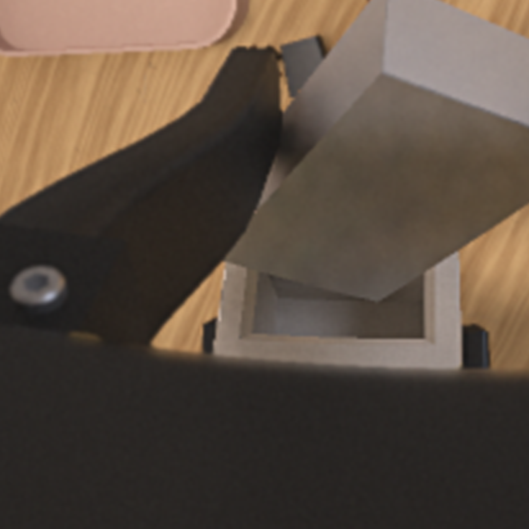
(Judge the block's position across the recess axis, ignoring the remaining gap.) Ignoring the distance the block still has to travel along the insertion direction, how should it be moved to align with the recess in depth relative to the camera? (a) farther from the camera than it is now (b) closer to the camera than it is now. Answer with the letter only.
b
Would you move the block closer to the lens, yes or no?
Yes
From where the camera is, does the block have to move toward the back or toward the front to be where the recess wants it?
front
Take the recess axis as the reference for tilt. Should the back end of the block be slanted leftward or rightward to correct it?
It should be slanted leftward.
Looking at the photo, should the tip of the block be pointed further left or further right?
It should be pointed further right.
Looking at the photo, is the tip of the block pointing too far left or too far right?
It's pointing too far left.
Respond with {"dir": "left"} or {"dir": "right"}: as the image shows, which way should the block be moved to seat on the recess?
{"dir": "right"}
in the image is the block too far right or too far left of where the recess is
too far left
